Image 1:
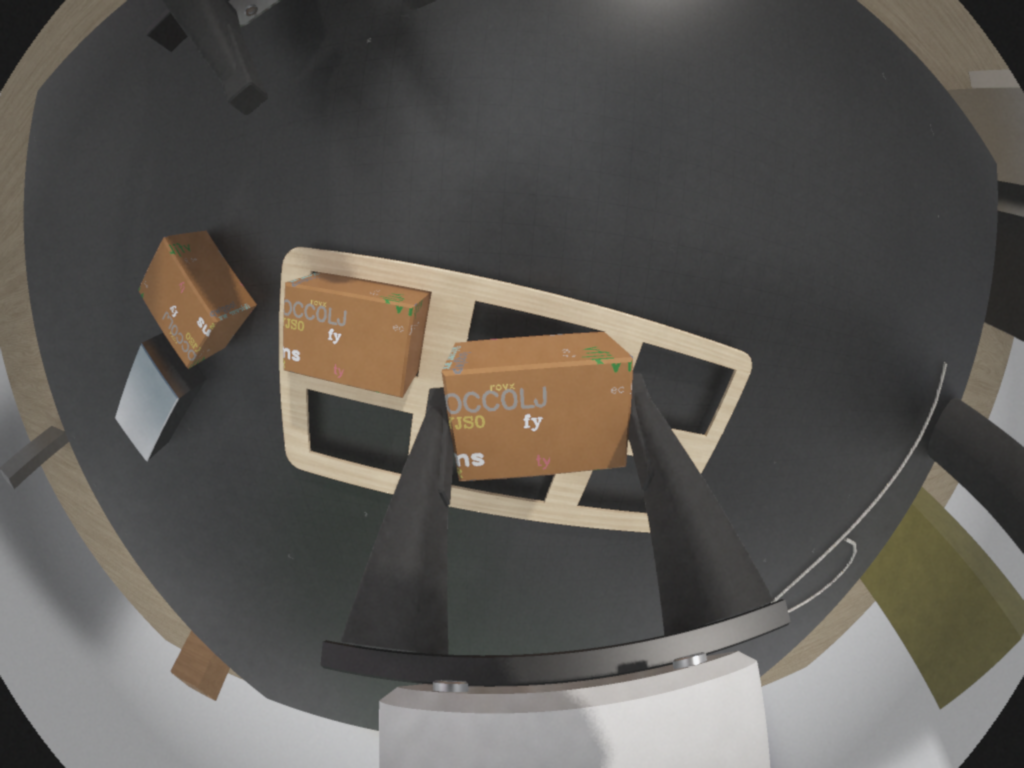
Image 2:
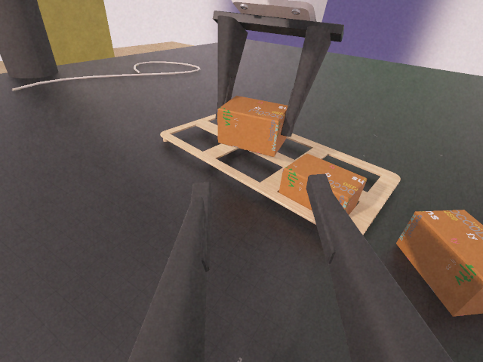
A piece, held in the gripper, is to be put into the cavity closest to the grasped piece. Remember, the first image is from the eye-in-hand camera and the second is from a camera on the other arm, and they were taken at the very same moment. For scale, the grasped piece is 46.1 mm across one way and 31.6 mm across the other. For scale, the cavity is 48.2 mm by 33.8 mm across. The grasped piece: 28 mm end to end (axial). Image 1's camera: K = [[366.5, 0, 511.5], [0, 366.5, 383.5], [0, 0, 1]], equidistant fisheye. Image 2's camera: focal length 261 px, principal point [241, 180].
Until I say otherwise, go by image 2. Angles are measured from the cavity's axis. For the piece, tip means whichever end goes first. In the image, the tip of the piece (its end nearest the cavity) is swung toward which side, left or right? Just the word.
right

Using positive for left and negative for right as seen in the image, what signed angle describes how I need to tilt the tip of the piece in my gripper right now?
1.6°

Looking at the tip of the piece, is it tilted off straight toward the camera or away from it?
Away

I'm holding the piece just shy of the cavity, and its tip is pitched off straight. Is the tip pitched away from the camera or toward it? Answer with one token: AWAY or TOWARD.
AWAY

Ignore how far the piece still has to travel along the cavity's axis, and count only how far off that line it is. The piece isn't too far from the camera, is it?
Yes, it is.

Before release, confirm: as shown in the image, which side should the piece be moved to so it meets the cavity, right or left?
Left

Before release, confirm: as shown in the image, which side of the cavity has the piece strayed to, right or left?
Right

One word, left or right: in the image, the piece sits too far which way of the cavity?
right

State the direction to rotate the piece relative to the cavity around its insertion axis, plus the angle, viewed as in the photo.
clockwise, 17.5°

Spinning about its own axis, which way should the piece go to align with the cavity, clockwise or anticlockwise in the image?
It should go clockwise.

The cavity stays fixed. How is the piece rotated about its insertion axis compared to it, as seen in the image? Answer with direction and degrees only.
counterclockwise 17.5 degrees
